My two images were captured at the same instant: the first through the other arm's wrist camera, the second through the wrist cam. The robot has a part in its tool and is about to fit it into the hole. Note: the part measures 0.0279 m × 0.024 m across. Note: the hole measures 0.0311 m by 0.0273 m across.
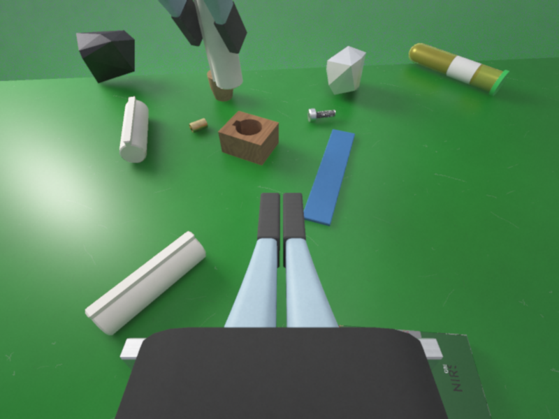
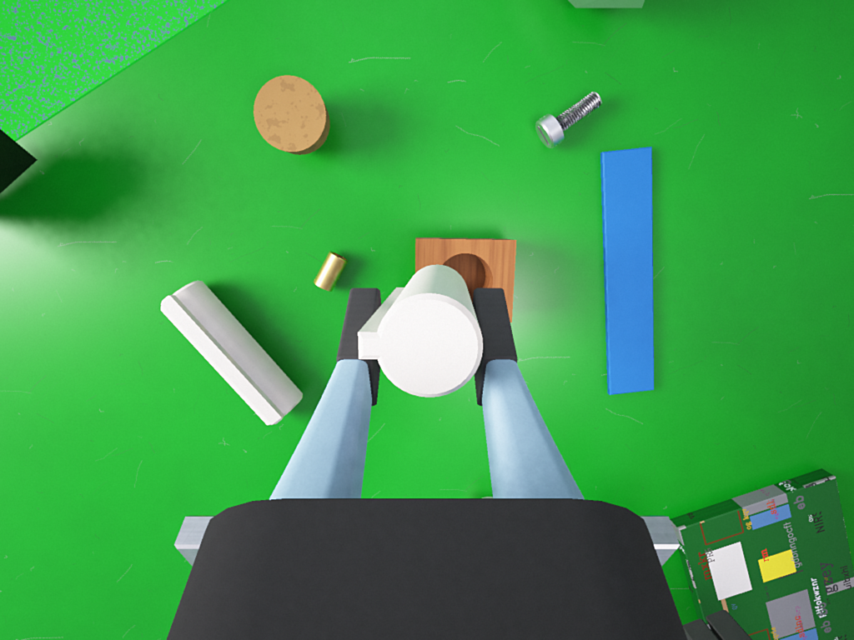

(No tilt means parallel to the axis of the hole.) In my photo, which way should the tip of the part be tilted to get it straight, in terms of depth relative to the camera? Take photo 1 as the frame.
Away from the camera
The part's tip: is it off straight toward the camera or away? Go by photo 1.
Toward, by 2°.
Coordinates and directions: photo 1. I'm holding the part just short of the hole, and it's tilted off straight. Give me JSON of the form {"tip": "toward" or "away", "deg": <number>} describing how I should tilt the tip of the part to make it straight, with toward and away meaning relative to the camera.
{"tip": "away", "deg": 2}
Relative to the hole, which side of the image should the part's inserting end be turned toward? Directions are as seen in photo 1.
Left
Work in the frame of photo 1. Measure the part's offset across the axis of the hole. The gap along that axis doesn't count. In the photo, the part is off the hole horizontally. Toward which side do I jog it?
The right side
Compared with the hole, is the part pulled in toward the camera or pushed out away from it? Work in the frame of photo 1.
Pushed out
